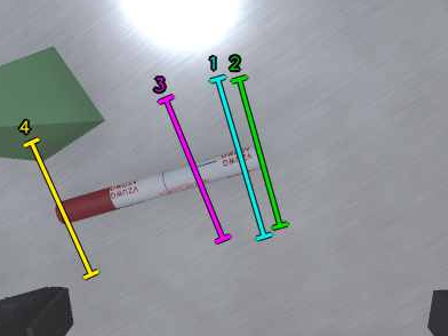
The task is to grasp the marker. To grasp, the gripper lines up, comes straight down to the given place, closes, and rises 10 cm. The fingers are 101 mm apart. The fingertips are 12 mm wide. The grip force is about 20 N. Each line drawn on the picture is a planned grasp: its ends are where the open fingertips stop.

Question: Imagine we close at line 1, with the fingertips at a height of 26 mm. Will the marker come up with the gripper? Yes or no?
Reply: No
